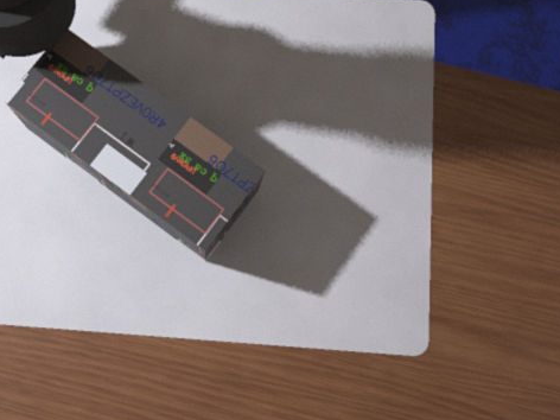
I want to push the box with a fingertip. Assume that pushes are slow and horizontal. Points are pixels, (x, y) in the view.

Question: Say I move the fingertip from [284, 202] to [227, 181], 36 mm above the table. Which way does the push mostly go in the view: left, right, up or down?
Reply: left

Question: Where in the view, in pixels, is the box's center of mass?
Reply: [137, 148]

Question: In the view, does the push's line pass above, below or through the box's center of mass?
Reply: Through it

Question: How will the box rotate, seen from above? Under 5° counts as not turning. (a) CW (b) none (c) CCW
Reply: b
